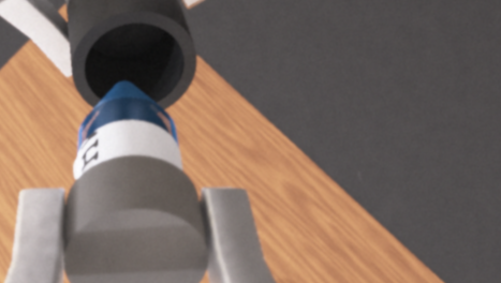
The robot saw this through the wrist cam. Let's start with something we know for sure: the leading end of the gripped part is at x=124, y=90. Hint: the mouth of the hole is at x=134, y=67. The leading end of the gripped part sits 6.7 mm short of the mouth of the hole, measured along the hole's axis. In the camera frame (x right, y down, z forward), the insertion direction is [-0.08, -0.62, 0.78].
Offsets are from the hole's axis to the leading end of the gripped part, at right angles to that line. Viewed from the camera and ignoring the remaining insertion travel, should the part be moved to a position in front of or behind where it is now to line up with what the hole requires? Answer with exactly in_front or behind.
in_front
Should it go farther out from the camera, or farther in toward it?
Farther in toward the camera, 1.0 mm.
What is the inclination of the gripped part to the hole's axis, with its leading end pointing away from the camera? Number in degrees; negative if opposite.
2
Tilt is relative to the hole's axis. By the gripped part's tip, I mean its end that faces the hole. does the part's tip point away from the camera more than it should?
yes
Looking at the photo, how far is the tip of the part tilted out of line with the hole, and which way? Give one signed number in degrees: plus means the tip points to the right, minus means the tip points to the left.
3°
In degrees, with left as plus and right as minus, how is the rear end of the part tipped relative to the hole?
+3°
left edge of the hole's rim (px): x=85, y=77
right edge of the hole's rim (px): x=183, y=57
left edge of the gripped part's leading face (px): x=113, y=92
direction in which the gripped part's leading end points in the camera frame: [-0.02, -0.60, 0.80]
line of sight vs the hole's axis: 33°
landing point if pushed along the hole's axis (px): x=121, y=73
